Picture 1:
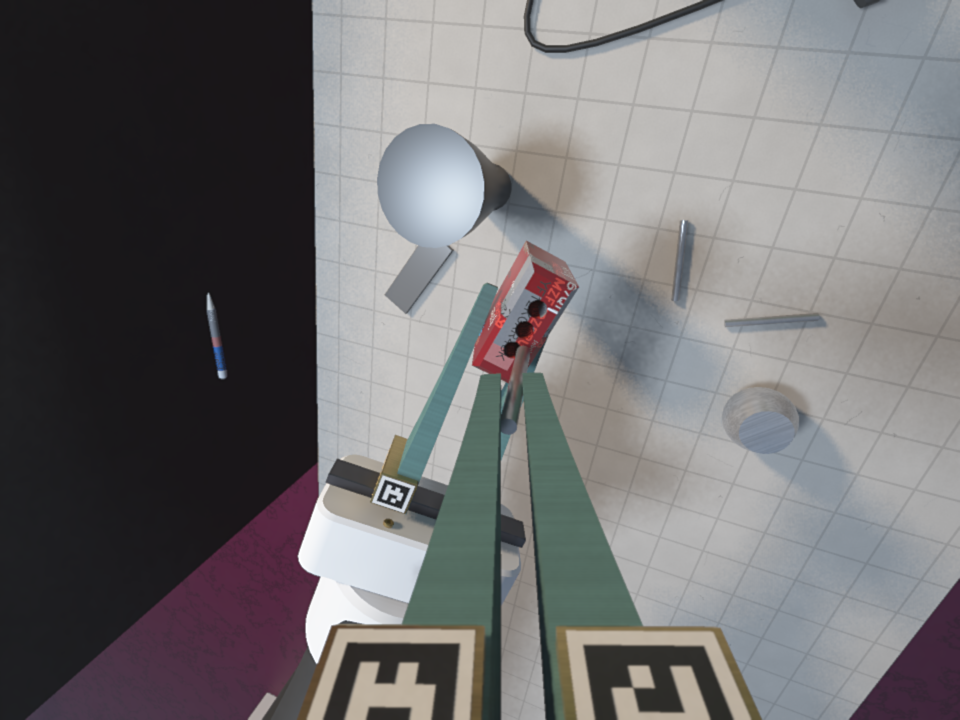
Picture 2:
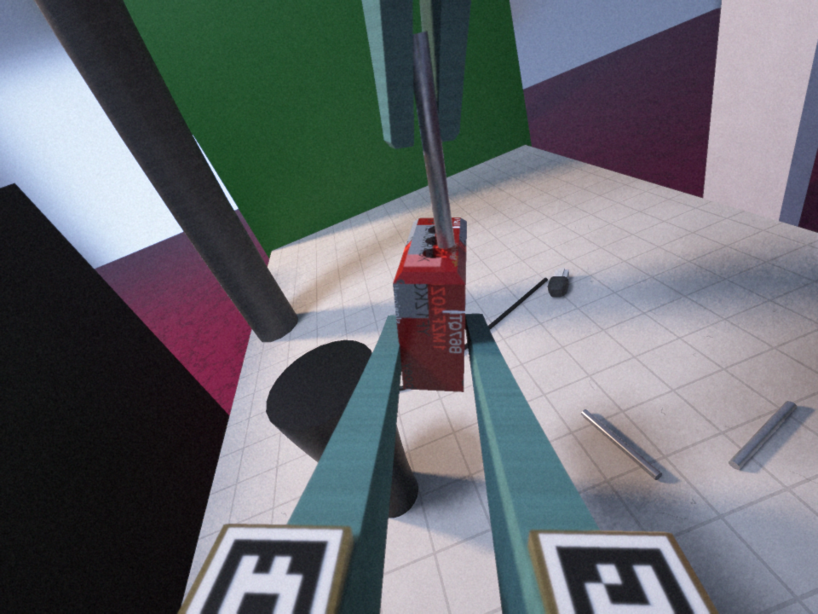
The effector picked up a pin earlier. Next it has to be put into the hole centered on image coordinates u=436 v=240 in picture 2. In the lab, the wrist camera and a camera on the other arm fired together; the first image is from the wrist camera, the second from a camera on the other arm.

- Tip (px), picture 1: (523, 352)
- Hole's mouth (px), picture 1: (524, 330)
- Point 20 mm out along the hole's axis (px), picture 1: (527, 352)
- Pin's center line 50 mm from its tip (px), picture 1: (508, 423)
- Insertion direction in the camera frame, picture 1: [0.05, -0.42, 0.90]
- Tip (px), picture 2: (446, 244)
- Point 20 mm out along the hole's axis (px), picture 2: (434, 175)
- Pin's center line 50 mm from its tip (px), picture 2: (417, 41)
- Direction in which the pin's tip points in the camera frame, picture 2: [0.18, 0.81, 0.56]
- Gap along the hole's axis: 1.8 mm
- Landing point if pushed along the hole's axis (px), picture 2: (446, 250)
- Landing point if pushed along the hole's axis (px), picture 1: (523, 350)

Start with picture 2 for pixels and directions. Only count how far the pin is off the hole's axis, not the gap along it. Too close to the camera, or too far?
Too close.

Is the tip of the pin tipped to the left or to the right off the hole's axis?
Right

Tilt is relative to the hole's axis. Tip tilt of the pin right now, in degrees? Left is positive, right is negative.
-7°

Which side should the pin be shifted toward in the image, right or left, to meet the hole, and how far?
Left, 3.0 mm

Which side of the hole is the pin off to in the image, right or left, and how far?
Right, 3.0 mm

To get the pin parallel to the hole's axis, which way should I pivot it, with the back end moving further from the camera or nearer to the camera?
Further
